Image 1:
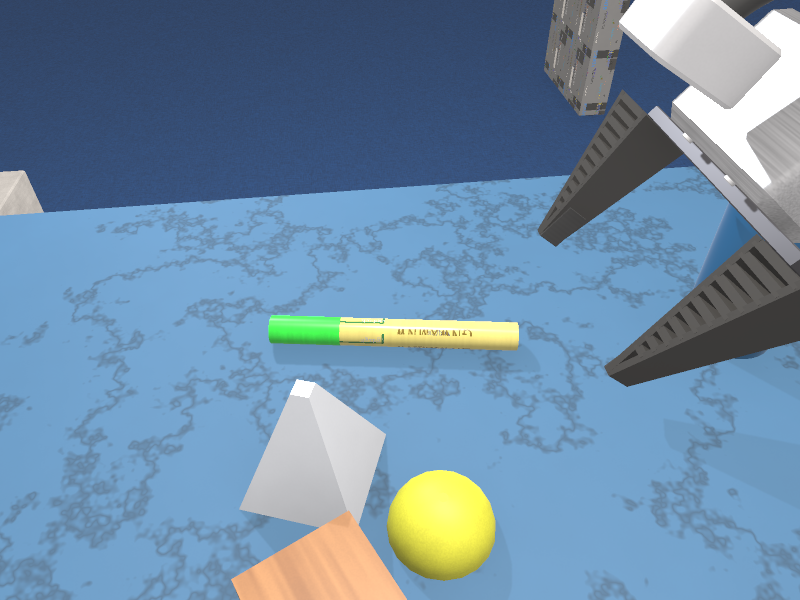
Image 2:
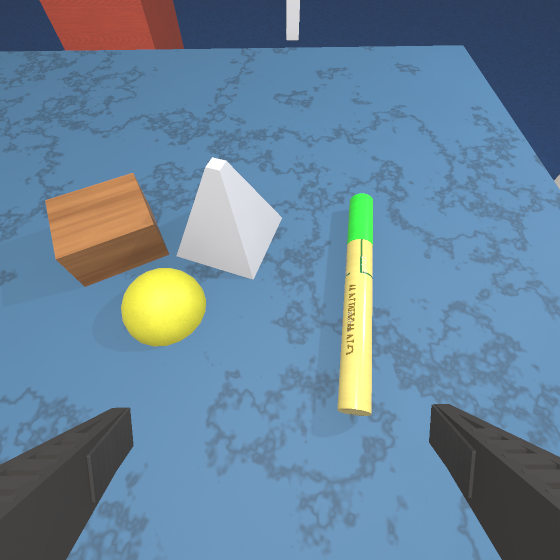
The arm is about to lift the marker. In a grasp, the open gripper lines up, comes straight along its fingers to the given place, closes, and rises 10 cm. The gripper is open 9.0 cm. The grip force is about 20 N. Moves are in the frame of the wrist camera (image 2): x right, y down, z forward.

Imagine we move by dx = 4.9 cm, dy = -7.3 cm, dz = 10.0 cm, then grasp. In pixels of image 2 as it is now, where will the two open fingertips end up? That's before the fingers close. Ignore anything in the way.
(286, 234) and (432, 232)

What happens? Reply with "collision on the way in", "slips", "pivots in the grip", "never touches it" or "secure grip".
slips

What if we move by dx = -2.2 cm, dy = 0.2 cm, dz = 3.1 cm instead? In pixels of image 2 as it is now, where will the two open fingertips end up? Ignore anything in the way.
(113, 396) and (337, 393)

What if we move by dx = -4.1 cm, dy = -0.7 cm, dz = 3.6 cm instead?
(73, 369) and (289, 366)

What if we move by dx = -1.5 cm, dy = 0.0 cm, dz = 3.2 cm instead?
(131, 390) and (355, 387)

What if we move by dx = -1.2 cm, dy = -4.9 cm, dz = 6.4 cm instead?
(167, 271) and (345, 269)

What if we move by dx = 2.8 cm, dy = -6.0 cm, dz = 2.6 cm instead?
(236, 240) and (470, 237)

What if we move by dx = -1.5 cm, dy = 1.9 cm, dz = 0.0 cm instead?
(83, 488) and (381, 485)
